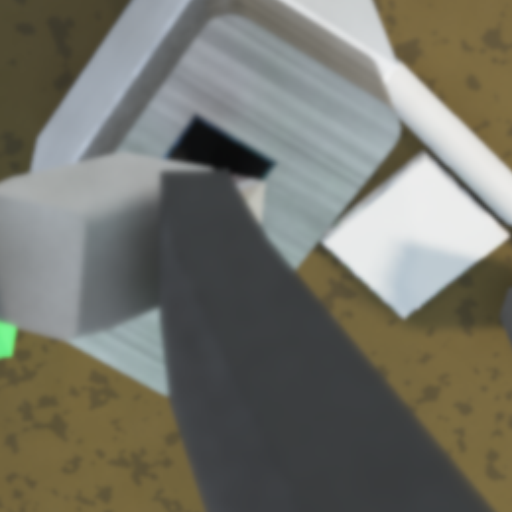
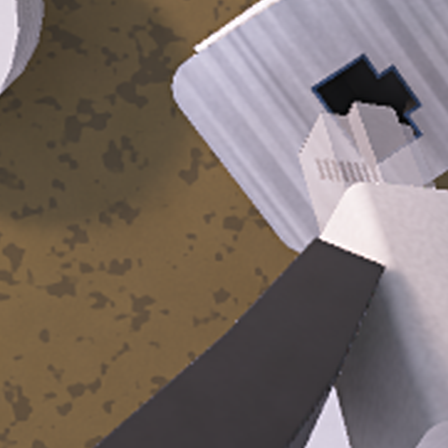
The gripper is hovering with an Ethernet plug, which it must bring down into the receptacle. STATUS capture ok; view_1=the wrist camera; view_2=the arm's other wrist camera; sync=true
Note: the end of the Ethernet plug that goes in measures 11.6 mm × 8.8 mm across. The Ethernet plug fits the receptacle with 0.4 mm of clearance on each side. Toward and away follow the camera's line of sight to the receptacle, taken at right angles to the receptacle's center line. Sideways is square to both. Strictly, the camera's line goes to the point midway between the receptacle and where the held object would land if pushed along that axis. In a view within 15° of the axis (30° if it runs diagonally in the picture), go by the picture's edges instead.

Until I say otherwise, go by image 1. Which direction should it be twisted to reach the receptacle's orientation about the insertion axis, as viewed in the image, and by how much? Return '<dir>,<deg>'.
clockwise,33
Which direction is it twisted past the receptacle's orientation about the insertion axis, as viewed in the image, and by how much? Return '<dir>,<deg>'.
counterclockwise,33
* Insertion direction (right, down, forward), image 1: [0.02, -0.37, 0.93]
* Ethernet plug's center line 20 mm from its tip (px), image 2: [399, 264]
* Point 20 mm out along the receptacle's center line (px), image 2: [344, 159]
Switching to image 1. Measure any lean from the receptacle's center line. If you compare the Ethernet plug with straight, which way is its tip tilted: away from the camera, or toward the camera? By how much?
Away from the camera, 20 degrees
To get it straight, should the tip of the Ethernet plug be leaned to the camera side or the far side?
Lean it 20° to the camera side.
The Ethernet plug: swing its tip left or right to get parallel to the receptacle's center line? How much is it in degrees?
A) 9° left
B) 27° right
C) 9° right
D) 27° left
D
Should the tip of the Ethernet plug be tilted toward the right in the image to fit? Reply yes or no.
no
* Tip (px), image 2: [354, 138]
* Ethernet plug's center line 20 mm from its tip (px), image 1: [143, 225]
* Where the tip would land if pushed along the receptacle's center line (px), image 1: [219, 159]
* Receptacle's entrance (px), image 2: [367, 111]
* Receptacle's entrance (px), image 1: [219, 161]
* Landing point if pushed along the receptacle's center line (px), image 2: [366, 113]
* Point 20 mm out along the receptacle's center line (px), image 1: [224, 235]
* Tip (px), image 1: [222, 199]
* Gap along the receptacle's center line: 11.2 mm
